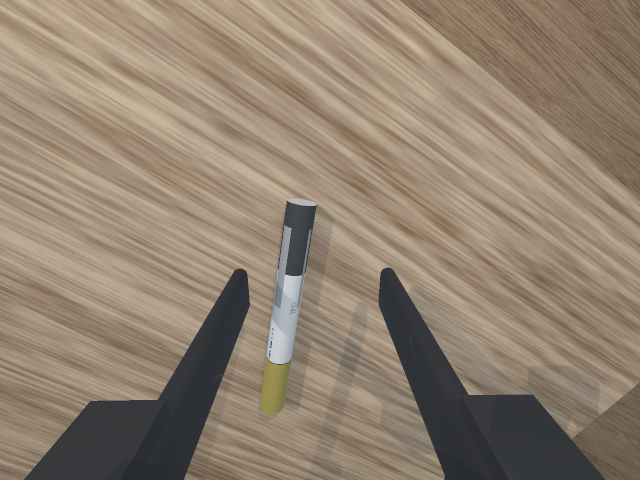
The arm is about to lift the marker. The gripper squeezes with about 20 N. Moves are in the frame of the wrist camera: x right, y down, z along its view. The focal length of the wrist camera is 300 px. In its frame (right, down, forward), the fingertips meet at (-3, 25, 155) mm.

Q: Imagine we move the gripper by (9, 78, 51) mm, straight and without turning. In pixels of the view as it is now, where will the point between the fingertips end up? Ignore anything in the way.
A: (328, 390)

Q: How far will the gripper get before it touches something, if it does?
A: About 54 mm
